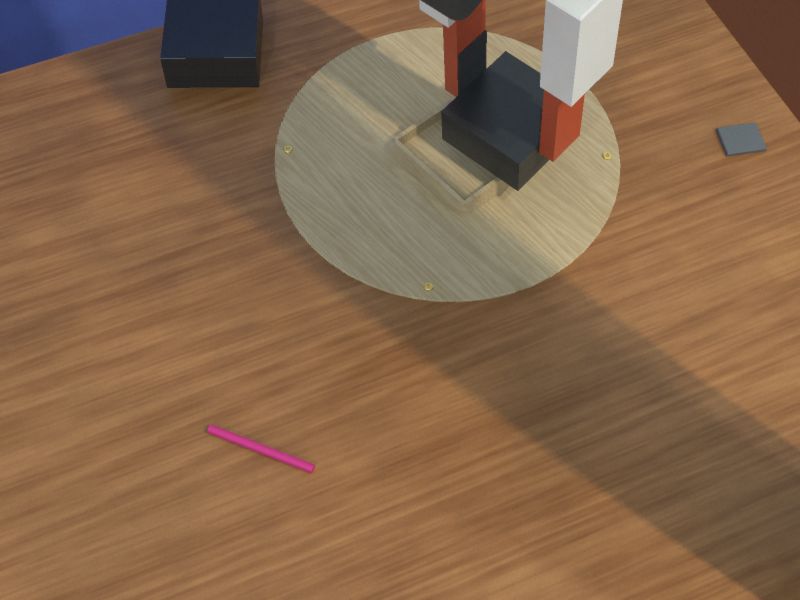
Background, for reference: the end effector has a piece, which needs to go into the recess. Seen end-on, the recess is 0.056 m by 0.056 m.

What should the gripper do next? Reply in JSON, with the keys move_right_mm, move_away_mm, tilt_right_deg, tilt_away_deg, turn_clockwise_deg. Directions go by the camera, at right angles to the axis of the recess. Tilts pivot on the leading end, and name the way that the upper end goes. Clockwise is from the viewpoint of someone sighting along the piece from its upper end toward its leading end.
{"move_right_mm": -23.8, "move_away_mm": -6.9, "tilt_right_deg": 3, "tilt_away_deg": 3, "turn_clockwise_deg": 7}
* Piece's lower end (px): (511, 134)
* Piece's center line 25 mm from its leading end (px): (512, 106)
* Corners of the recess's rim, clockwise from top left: (397, 139), (470, 90), (537, 148), (464, 200)
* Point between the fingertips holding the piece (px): (511, 113)
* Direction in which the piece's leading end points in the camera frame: [0.05, 0.49, 0.87]
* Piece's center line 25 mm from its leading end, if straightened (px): (515, 105)
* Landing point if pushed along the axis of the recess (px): (510, 138)
